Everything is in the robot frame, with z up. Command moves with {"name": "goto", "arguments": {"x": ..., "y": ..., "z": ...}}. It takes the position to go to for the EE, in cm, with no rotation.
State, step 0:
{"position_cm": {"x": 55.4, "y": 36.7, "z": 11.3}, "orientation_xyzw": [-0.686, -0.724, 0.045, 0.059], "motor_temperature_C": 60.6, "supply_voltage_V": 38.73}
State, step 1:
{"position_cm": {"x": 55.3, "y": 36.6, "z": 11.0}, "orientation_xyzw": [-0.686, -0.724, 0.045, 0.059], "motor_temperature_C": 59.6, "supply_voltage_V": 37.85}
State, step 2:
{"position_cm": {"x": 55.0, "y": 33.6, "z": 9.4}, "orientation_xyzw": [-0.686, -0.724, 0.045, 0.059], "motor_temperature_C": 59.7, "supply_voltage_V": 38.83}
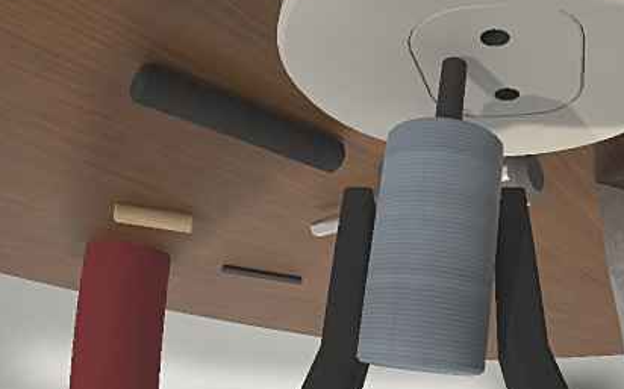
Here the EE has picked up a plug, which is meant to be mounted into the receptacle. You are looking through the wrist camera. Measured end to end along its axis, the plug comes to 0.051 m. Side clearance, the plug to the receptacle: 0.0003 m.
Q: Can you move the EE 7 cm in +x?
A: {"name": "goto", "arguments": {"x": 62.0, "y": 33.6, "z": 9.4}}

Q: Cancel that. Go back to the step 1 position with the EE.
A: {"name": "goto", "arguments": {"x": 55.3, "y": 36.6, "z": 11.0}}

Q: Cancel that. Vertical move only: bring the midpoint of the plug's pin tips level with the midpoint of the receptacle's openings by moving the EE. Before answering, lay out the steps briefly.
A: Now at {"x": 55.0, "y": 33.6, "z": 9.4}
Move by {"x": 0.0, "y": 0.0, "z": -0.1}
x: 55.0 + 0.0 = 55.0
y: 33.6 + 0.0 = 33.6
z: 9.4 - 0.1 = 9.3
Answer: {"name": "goto", "arguments": {"x": 55.0, "y": 33.6, "z": 9.3}}
